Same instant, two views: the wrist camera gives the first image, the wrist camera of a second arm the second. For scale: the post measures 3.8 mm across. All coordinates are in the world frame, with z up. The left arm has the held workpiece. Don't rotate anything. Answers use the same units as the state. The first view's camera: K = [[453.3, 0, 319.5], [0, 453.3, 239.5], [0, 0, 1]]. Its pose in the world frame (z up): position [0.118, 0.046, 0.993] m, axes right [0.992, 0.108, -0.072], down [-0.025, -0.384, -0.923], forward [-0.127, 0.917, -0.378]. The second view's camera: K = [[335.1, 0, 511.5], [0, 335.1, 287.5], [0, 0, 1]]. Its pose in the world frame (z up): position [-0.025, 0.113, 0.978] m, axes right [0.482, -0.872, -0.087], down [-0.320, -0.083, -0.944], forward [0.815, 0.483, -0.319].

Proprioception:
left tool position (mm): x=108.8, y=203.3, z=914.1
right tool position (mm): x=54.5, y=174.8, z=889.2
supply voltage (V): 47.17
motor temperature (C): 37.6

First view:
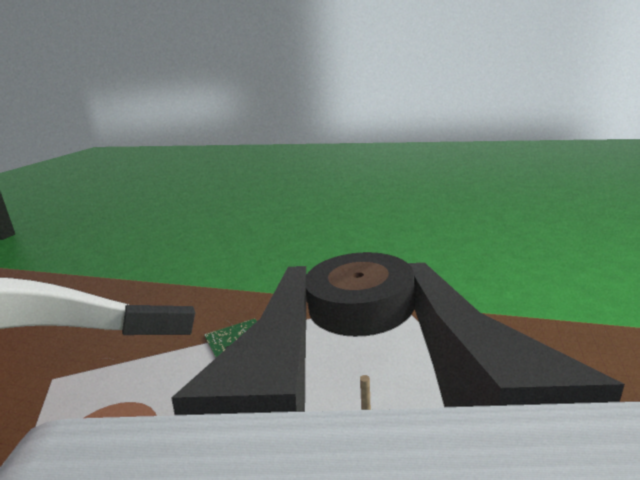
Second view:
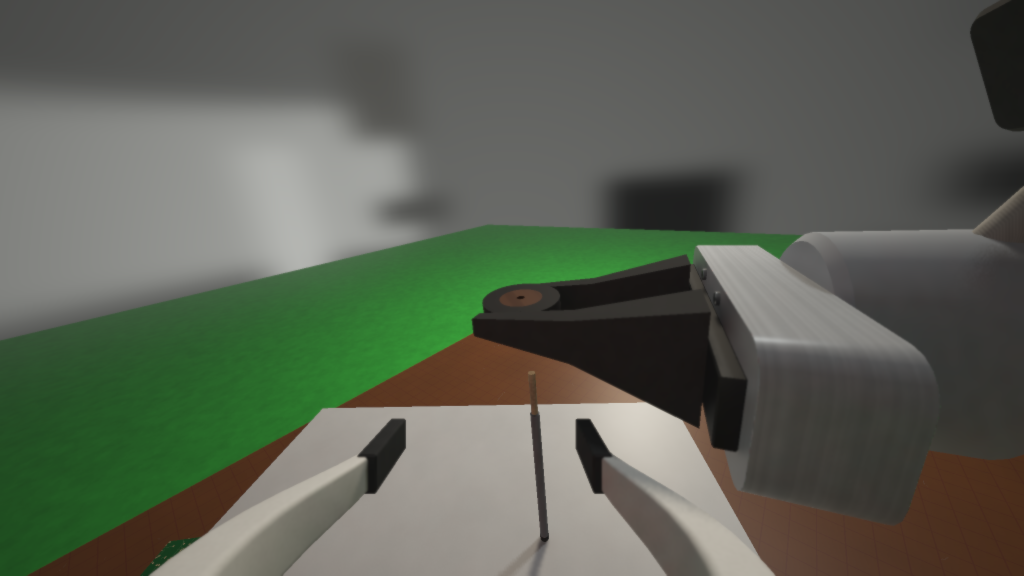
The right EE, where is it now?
x=54.5, y=174.8, z=889.2
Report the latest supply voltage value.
47.17 V
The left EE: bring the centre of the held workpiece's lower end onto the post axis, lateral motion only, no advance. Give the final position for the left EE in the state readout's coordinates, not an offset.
x=109.0, y=201.0, z=914.1
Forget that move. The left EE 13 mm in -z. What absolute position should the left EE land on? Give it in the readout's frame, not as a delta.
x=108.8, y=203.3, z=901.1
